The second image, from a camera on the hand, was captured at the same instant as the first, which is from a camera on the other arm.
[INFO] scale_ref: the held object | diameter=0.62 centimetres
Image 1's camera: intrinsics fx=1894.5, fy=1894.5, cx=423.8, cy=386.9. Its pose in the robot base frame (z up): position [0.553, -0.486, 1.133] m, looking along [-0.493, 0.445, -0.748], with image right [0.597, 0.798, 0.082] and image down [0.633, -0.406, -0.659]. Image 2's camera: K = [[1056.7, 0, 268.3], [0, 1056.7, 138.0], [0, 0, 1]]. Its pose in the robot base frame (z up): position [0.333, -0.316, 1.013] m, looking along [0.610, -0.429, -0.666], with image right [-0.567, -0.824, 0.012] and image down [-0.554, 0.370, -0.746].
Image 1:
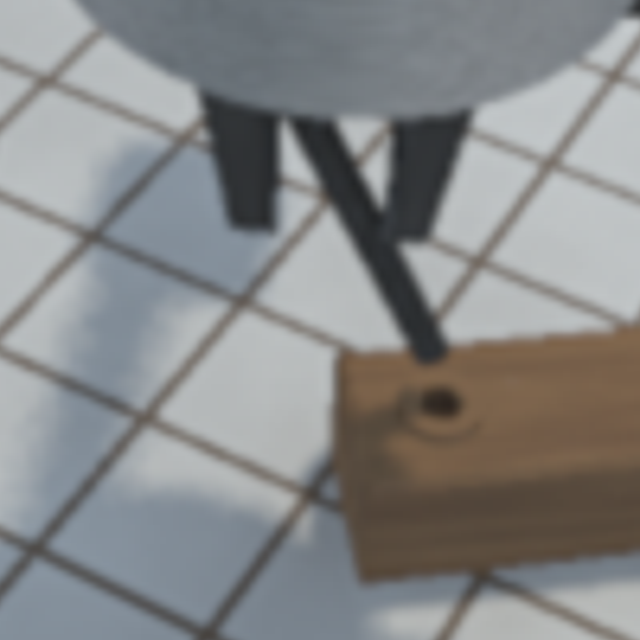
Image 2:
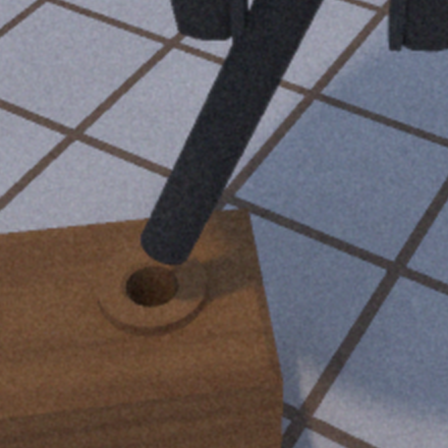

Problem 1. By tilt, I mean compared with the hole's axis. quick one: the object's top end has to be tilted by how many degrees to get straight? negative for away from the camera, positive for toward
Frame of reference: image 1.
-8°

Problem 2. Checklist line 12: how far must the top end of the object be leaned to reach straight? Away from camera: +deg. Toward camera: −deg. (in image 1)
8°

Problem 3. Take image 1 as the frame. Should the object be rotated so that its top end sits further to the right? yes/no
yes

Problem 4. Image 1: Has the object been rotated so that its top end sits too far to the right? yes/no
no

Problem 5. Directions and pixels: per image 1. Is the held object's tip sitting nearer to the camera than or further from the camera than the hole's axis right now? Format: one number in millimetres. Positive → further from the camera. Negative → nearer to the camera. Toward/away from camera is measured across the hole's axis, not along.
2

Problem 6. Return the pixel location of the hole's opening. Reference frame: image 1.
(441, 401)

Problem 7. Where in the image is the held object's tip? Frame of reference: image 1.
(431, 349)

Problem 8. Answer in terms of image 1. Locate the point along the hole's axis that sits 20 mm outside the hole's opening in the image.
(453, 312)

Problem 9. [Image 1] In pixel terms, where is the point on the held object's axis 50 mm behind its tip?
(316, 132)

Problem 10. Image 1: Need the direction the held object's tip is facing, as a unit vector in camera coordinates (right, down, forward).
[0.30, 0.56, 0.77]

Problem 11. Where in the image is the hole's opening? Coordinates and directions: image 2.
(151, 283)

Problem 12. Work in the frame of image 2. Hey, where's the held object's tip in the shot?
(165, 245)

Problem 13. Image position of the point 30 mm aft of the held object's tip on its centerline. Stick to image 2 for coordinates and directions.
(266, 43)

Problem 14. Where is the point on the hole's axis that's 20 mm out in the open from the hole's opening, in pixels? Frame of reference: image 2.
(140, 165)

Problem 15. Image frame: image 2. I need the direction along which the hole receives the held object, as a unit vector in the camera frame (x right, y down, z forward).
[-0.01, 0.75, 0.67]

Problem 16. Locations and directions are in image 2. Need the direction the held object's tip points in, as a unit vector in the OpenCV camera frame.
[-0.39, 0.74, 0.55]

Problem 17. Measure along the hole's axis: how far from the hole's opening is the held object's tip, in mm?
9 mm

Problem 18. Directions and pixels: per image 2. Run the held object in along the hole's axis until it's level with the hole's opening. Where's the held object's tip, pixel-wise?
(169, 297)

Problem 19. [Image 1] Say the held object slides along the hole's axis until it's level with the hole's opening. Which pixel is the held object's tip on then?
(426, 390)

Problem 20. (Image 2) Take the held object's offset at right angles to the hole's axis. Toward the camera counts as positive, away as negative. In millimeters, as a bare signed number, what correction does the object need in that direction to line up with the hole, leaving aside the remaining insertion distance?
-3

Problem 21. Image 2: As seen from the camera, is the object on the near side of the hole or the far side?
near
